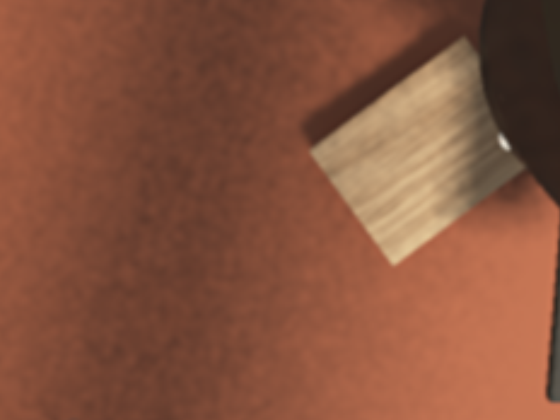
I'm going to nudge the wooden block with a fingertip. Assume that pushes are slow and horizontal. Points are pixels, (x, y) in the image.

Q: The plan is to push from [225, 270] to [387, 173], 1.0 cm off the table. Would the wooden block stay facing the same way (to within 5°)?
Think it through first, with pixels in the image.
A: In the image, it goes mostly right.
The center of mass is at [426, 149].
The push's line passes through the center of mass.
Pushing right, through the center of mass, slides it with almost no turn.
Answer: Yes.
